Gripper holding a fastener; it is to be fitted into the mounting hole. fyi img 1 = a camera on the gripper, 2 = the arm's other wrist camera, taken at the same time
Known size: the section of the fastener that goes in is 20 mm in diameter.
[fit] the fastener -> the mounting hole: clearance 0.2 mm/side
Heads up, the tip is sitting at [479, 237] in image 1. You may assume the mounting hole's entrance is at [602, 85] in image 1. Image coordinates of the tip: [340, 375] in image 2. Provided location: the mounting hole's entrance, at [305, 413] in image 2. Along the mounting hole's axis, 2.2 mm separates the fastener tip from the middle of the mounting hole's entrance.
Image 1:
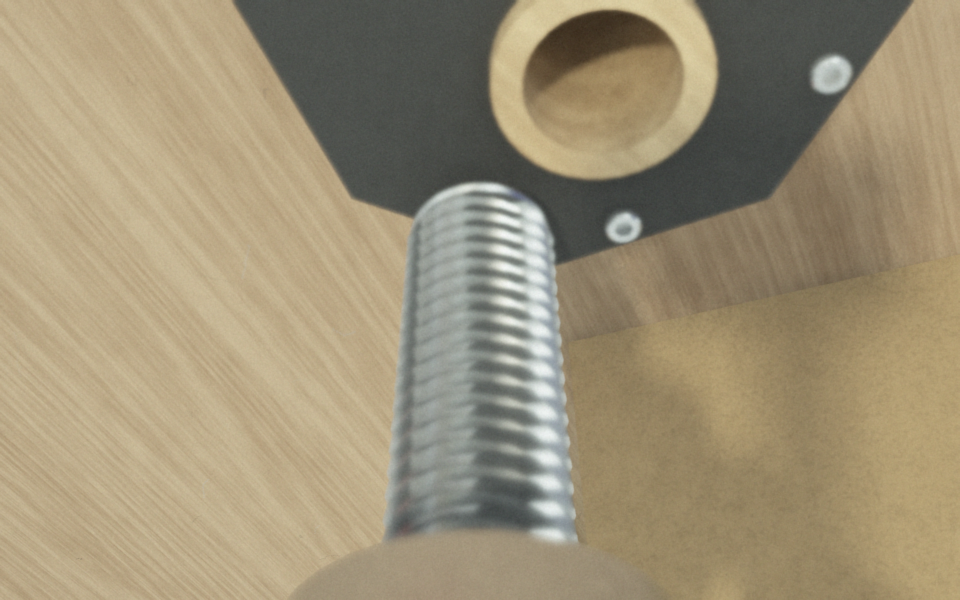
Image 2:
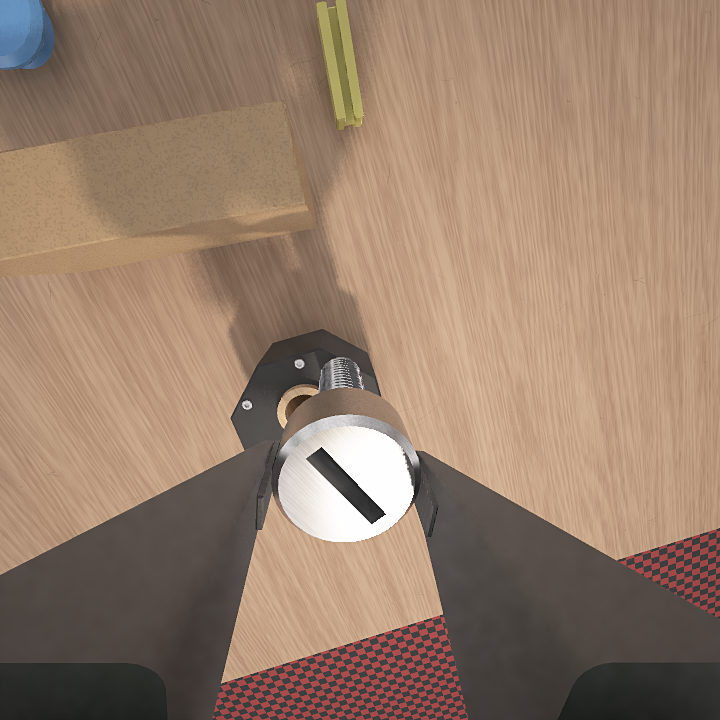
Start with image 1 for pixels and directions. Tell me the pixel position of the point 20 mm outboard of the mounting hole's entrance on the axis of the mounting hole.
[619, 175]

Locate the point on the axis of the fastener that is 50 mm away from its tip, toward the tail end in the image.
[479, 539]

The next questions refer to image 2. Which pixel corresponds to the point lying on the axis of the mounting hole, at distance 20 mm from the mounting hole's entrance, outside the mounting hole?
[302, 433]

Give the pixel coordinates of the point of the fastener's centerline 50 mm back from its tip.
[343, 425]

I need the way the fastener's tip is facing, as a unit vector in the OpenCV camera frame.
[-0.07, -0.29, 0.95]

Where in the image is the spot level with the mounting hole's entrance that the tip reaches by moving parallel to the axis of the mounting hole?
[340, 374]

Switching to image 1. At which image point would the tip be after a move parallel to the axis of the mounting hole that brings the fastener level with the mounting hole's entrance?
[479, 228]

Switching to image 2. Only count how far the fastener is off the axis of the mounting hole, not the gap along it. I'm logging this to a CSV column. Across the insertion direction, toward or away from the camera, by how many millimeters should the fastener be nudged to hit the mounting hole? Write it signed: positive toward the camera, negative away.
-22.0

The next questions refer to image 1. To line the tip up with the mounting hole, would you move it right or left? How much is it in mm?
Right, 17.5 mm
